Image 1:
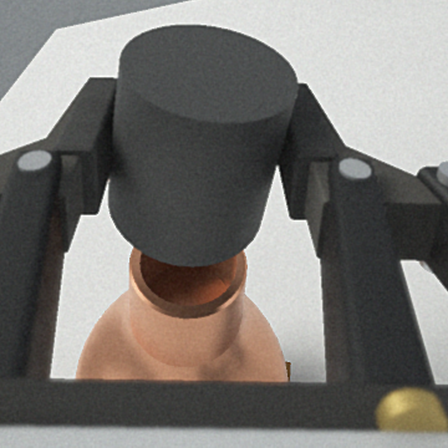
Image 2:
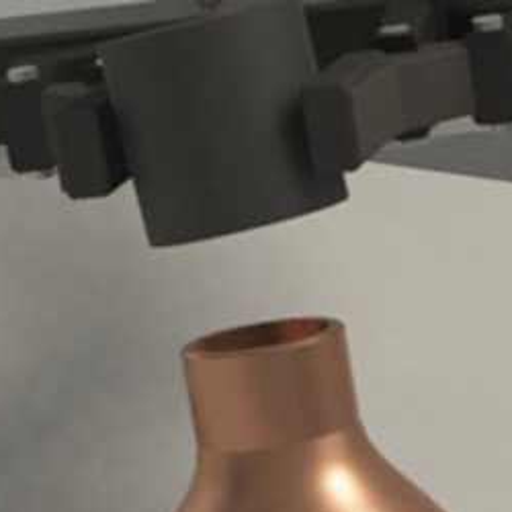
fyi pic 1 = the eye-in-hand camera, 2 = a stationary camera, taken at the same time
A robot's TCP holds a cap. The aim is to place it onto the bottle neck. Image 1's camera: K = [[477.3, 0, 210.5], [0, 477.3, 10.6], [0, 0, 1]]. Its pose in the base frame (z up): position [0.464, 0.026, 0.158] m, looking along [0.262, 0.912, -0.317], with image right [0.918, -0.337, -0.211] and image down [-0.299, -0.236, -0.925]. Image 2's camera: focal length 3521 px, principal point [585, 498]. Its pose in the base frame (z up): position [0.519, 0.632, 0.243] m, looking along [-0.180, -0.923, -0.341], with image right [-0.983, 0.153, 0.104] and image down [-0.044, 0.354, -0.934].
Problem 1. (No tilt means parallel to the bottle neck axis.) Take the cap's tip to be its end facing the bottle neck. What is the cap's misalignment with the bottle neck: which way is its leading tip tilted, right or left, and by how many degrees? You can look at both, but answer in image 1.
Left, 5.5 degrees

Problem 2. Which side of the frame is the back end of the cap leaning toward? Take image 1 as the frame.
Right

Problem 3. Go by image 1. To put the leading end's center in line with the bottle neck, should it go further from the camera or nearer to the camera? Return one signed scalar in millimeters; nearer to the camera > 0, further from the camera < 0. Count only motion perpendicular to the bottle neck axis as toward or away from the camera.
0

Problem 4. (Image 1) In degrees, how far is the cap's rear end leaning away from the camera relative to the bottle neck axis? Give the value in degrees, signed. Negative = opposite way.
-2.4

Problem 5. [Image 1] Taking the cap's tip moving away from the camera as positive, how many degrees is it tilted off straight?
2.4°

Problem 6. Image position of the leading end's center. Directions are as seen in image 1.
[186, 197]

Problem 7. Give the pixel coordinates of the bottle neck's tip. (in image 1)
[188, 259]

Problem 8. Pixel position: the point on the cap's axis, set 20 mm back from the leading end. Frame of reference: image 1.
[200, 118]

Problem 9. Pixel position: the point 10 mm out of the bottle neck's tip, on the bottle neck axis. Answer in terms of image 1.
[190, 225]

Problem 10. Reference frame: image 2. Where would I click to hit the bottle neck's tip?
[262, 335]

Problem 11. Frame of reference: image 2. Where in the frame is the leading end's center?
[249, 222]

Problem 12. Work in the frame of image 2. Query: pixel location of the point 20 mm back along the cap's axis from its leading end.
[217, 95]

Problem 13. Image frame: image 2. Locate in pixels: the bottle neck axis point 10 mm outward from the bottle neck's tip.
[251, 272]

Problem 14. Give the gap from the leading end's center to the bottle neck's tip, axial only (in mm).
18

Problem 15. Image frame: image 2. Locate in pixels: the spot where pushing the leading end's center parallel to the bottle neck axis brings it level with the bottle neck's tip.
[269, 334]

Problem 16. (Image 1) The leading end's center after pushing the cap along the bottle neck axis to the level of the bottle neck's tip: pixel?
[183, 259]

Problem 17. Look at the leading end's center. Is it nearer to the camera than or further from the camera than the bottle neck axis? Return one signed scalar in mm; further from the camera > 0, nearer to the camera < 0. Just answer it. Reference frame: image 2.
0

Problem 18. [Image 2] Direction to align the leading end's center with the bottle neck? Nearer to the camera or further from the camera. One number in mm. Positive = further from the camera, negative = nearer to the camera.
0

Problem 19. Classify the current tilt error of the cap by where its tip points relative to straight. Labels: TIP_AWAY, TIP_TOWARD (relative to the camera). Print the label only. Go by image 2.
TIP_TOWARD

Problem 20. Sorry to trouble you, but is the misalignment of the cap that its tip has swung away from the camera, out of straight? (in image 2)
No
